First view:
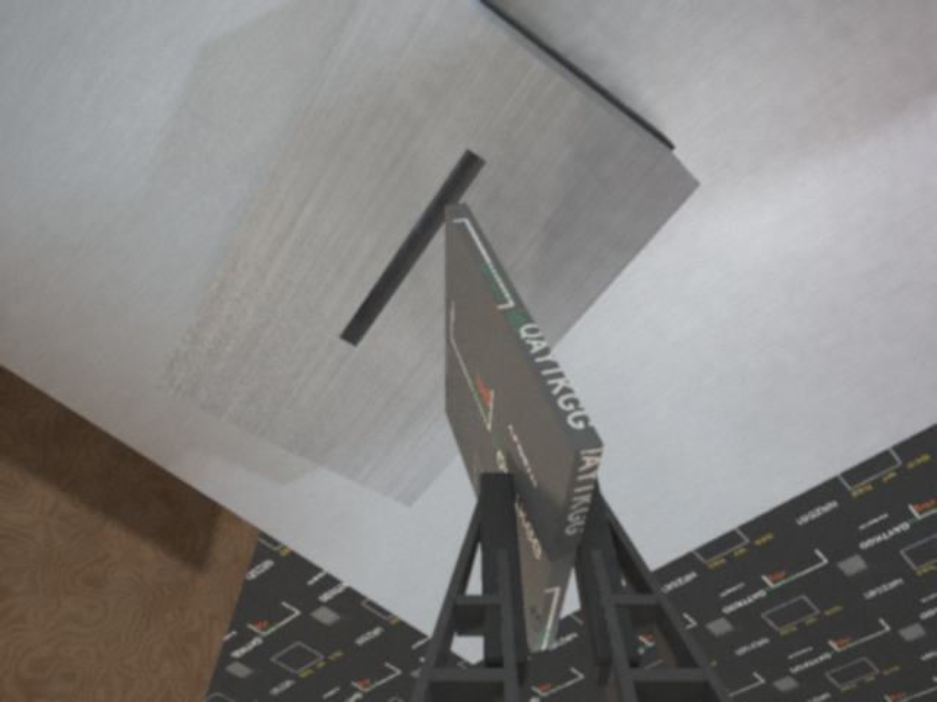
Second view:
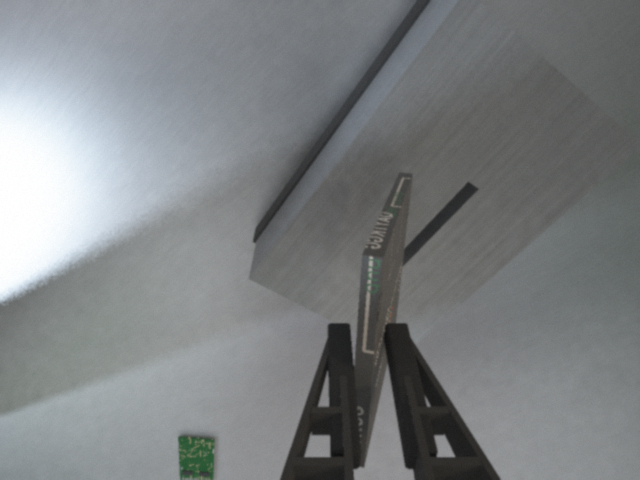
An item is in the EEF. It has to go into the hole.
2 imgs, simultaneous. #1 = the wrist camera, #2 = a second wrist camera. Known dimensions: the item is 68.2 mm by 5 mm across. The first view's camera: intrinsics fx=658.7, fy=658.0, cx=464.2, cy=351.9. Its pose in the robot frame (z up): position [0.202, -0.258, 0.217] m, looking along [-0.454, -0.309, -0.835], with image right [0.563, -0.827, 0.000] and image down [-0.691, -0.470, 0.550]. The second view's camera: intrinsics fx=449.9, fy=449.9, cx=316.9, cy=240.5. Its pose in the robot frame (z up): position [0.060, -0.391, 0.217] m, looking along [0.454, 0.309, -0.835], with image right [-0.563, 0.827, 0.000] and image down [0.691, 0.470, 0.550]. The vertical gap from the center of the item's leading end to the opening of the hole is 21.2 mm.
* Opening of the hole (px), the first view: (406, 256)
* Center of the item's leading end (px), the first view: (454, 319)
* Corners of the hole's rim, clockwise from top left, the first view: (467, 148), (486, 161), (356, 347), (338, 337)
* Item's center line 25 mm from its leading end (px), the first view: (482, 384)
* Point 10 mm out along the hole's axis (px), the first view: (404, 272)
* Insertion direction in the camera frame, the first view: [0.00, -0.55, 0.84]
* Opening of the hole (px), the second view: (418, 242)
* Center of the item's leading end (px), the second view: (397, 254)
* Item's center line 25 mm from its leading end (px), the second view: (388, 284)
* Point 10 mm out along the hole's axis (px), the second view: (422, 255)
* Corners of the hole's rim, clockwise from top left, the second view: (468, 181), (479, 189), (376, 294), (366, 288)
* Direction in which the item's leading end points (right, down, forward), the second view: [0.28, -0.39, 0.88]
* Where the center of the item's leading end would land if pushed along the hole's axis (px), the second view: (390, 227)
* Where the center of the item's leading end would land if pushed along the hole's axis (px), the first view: (455, 282)

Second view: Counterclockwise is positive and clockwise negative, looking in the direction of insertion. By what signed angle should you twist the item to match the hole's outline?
-34°

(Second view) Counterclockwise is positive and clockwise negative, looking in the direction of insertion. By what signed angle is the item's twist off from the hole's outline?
+34°

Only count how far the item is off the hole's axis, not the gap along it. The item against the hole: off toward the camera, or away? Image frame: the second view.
toward the camera

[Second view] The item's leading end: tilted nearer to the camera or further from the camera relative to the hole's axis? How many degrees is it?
14 degrees further

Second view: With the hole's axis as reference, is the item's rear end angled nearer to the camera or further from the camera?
Nearer

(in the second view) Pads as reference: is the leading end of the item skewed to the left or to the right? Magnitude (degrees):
16 degrees right

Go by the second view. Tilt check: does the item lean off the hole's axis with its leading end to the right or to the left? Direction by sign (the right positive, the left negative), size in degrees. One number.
12

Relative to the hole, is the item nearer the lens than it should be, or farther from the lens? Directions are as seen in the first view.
Farther
